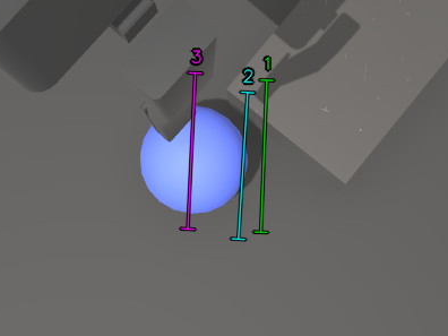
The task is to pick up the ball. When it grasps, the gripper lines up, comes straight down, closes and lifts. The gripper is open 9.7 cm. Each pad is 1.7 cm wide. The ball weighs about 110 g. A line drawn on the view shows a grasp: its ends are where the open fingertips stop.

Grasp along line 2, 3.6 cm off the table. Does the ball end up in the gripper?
No.
